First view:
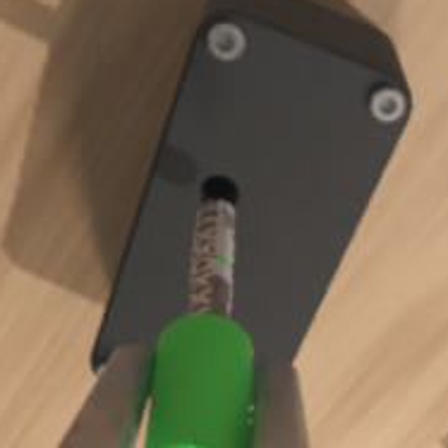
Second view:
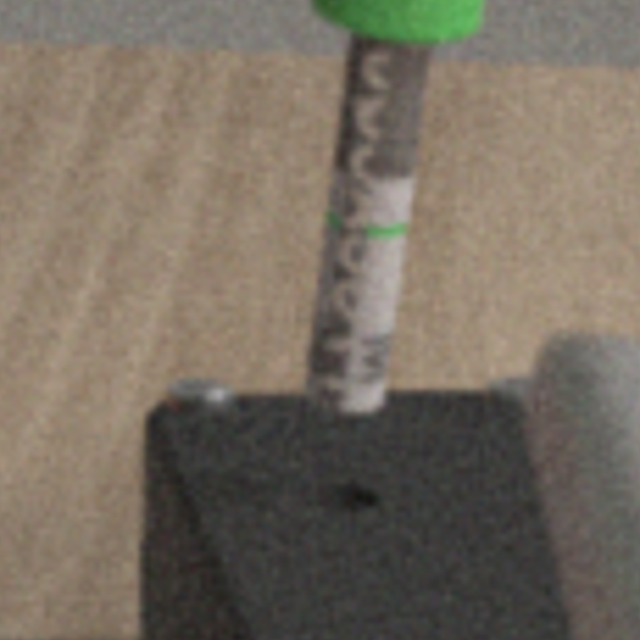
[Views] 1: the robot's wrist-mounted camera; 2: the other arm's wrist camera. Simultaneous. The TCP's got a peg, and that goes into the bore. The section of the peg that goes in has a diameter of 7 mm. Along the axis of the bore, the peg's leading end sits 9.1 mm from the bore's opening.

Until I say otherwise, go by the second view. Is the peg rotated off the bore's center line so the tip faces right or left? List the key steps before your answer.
Tip at [342, 395]
30 mm back along its center line: [387, 67]
If it were straight, that would be at [355, 55]
The difference has a component of 32.1 px right
At about 11.85 px/mm, that's 32.1 / 11.85 = 2.7 mm
Its back end leans asin(2.7 / 30) = 5° that way, so its tip points left
Final answer: left
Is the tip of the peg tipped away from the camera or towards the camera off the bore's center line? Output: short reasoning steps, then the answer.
If it were straight, the peg would be seen about 74° from end-on
It's seen about 67° from end-on
Its back end leans 74 - 67 = 7° towards the camera, so its tip points away from the camera
Final answer: away
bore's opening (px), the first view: [219, 193]
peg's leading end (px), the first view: [216, 215]
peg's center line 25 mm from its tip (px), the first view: [209, 305]
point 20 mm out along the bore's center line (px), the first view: [211, 244]
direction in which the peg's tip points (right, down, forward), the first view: [-0.05, -0.65, 0.75]
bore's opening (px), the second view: [337, 497]
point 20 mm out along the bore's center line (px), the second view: [346, 273]
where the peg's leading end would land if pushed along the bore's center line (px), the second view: [338, 496]
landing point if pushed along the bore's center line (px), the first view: [219, 193]
